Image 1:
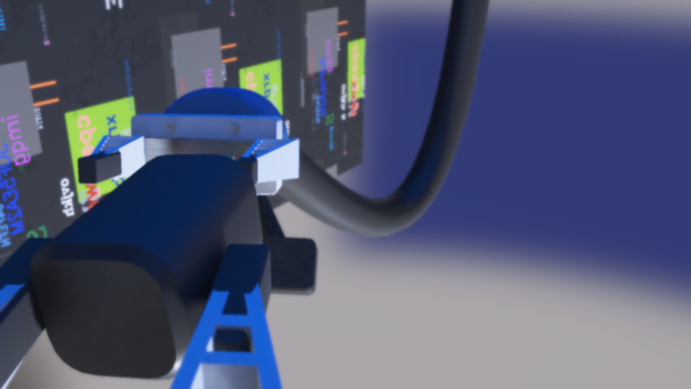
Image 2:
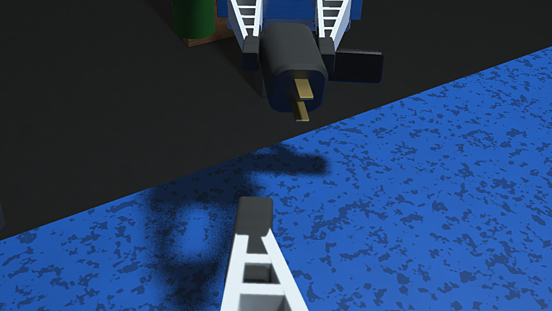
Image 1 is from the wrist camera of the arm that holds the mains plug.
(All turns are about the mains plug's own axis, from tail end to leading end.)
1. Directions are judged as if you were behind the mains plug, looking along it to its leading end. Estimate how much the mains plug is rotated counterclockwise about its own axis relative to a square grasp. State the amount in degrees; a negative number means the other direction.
6
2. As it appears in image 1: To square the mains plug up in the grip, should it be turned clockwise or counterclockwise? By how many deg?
clockwise, 6 degrees
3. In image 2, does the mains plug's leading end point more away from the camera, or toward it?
toward
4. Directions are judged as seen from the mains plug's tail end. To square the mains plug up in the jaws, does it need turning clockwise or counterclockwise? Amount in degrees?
clockwise, 6 degrees
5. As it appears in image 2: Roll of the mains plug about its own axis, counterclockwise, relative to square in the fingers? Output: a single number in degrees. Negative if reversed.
-6
